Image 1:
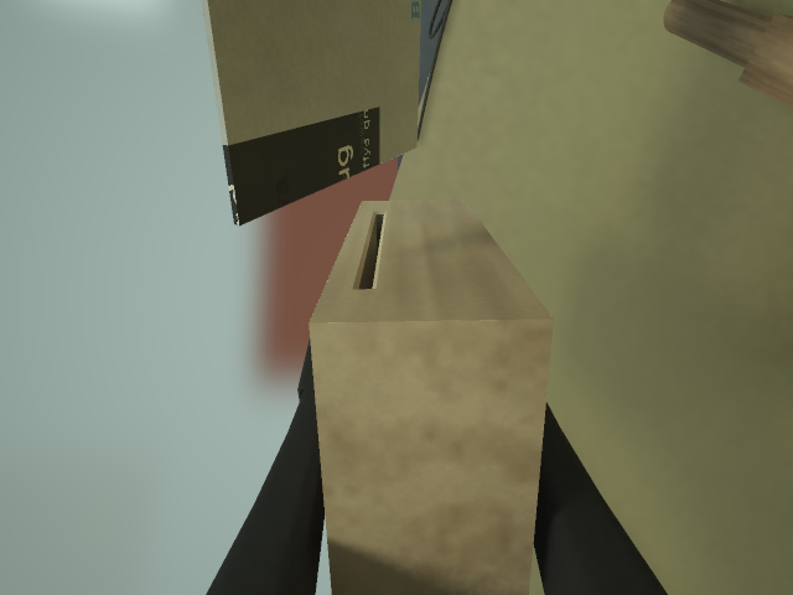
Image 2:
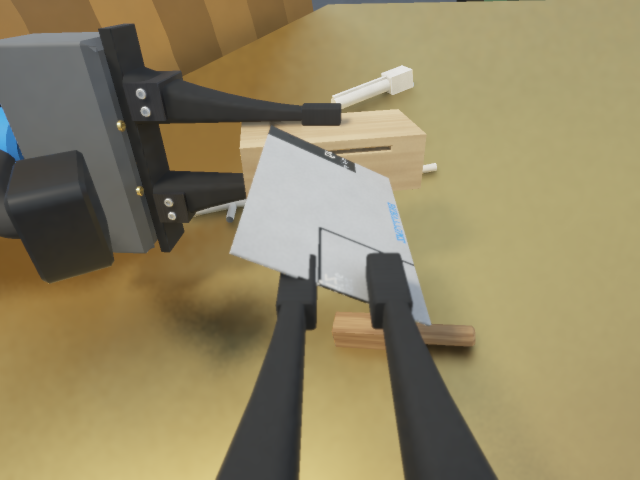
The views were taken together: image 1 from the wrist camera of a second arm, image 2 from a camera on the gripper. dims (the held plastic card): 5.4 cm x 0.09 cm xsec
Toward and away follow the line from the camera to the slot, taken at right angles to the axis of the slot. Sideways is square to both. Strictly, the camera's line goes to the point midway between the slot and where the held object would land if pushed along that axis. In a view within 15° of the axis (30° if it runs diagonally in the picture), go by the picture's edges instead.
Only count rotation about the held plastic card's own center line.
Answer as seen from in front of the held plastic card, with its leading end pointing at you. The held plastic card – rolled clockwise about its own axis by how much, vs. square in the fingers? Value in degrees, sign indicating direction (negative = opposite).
-27

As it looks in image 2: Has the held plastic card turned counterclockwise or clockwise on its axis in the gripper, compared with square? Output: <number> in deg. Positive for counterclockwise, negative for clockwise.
-27

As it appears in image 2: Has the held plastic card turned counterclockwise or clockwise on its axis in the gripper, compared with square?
clockwise

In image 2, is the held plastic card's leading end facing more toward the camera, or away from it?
away

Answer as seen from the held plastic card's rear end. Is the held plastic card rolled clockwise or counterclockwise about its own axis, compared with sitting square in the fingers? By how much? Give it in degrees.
clockwise, 27 degrees
